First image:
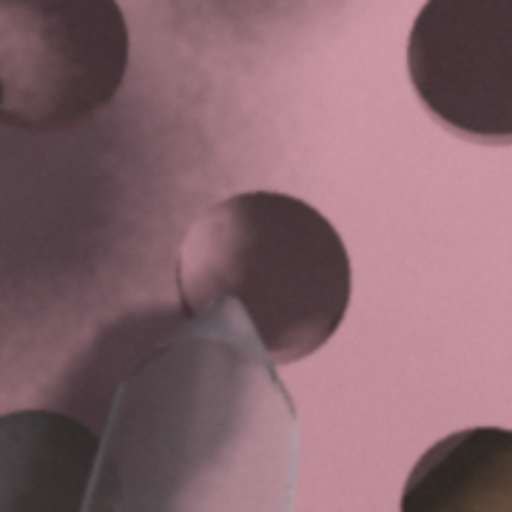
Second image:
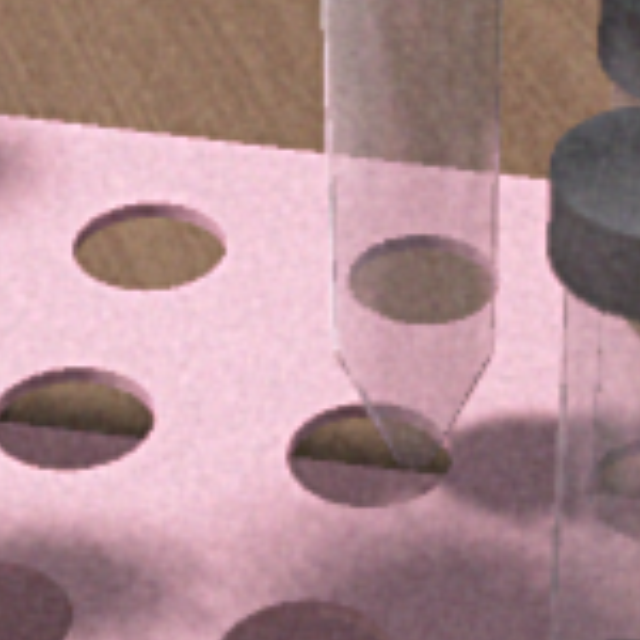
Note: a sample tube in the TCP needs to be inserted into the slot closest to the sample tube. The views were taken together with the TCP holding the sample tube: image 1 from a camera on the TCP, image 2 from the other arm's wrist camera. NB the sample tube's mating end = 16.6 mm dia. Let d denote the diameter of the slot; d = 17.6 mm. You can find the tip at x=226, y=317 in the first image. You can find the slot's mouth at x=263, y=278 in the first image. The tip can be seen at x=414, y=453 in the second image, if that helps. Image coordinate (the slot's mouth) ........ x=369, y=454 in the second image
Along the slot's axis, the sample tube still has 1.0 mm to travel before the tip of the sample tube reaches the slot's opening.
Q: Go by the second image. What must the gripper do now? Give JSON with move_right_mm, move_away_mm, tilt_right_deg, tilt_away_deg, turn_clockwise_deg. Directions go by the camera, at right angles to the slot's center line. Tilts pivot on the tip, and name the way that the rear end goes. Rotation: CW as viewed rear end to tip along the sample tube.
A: {"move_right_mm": -4.7, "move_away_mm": 1.2, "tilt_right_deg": 0, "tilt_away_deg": 0, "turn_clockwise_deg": 0}
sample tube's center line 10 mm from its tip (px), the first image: x=211, y=392
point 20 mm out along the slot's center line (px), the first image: x=241, y=436
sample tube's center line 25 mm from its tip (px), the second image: x=413, y=262
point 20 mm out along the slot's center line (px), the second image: x=367, y=302
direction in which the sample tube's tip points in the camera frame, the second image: [-0.08, 0.74, 0.67]
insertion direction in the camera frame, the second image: [-0.08, 0.75, 0.66]
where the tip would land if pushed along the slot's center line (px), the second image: x=414, y=461
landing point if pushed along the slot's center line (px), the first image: x=227, y=310
